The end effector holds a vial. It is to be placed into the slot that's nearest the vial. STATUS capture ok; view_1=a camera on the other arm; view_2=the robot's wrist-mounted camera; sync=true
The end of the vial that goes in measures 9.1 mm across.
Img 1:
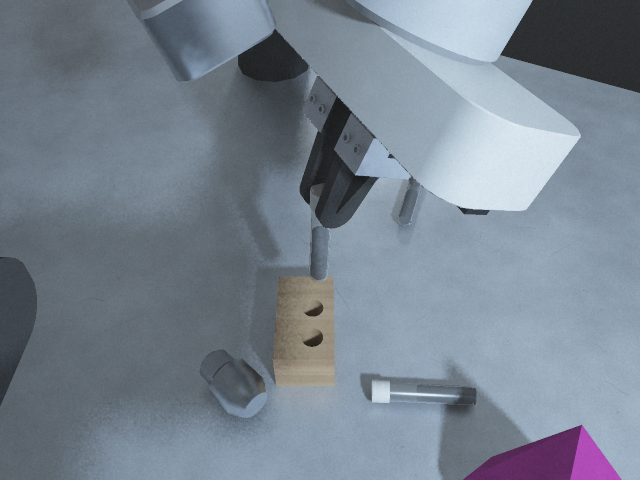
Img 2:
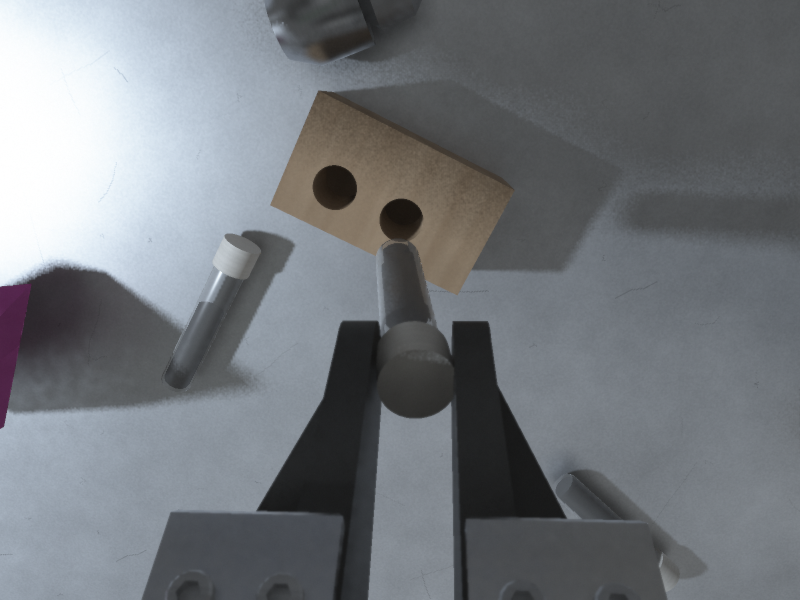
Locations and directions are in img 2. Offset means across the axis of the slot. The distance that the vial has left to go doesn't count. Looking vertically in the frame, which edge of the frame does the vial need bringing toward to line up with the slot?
The top edge

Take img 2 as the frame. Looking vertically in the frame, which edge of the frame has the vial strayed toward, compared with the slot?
The bottom edge

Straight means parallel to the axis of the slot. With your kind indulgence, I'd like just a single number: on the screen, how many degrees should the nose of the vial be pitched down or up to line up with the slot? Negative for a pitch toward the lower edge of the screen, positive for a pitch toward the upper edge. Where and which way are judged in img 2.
-6°

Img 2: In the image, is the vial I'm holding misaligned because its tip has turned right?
No

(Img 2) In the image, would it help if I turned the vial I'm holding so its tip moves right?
Yes
